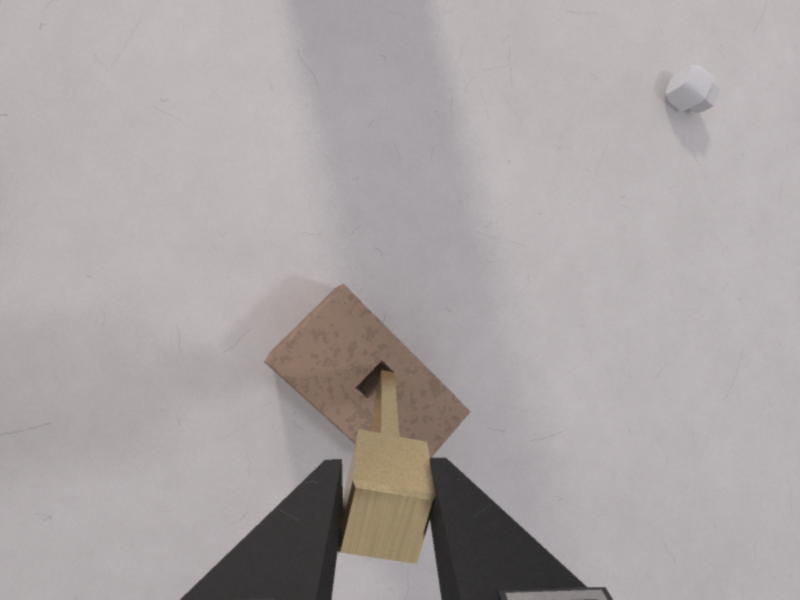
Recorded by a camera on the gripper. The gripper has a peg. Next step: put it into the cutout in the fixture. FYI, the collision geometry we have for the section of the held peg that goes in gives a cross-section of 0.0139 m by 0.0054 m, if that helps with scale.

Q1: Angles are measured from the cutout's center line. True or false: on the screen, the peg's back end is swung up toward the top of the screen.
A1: False
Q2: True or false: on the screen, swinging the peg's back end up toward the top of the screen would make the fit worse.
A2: False
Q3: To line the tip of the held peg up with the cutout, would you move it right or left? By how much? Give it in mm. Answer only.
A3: left, 3 mm
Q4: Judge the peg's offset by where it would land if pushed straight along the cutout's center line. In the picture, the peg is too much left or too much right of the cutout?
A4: Too much right
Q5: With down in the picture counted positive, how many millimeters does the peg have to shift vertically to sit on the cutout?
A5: -2 mm
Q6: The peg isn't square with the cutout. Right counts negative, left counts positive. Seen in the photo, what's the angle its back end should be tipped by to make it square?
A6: -11.9°
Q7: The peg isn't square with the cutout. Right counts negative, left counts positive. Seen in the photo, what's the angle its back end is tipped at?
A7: 11.9°
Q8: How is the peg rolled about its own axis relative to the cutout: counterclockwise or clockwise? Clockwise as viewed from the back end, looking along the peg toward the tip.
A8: counterclockwise
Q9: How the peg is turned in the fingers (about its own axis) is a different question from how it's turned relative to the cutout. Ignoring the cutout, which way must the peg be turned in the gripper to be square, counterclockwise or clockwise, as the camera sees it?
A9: It must be turned counterclockwise in the gripper.
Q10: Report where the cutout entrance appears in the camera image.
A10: x=375, y=379
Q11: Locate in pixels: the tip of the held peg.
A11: x=384, y=386
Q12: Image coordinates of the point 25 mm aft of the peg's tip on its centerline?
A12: x=384, y=416
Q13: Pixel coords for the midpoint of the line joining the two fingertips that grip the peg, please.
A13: x=385, y=481
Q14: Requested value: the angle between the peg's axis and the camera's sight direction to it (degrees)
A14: 24.6 degrees
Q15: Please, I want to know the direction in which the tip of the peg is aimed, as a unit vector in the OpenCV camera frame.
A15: [-0.05, -0.23, 0.97]
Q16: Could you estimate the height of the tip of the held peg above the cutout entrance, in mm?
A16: 5 mm
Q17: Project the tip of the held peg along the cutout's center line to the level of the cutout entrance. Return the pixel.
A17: x=381, y=384
